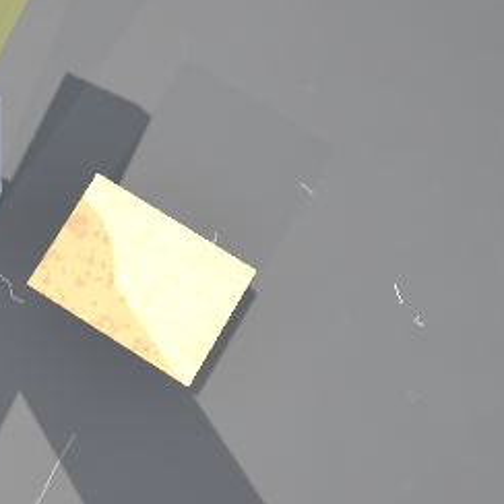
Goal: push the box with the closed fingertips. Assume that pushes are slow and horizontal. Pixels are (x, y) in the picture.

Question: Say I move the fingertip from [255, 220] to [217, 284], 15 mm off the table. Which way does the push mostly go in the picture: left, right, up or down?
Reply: down

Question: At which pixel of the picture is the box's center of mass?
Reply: [142, 280]

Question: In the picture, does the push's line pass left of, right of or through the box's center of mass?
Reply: Right of it

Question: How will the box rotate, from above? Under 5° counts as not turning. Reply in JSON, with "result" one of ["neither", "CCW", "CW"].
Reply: {"result": "CW"}
